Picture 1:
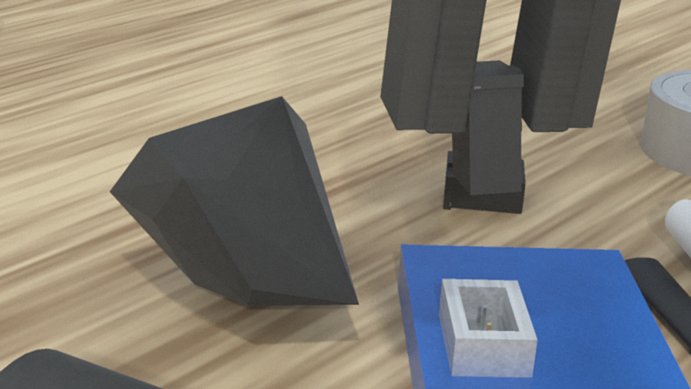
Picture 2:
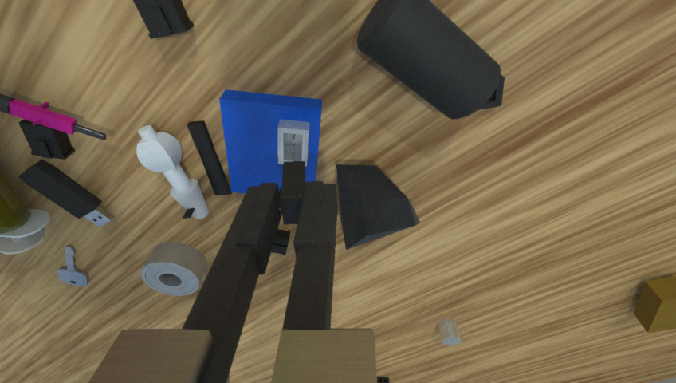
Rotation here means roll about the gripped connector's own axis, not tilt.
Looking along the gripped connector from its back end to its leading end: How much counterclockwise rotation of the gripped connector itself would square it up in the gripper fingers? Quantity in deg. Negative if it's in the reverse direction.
+6

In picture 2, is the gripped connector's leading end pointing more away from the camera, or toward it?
Away
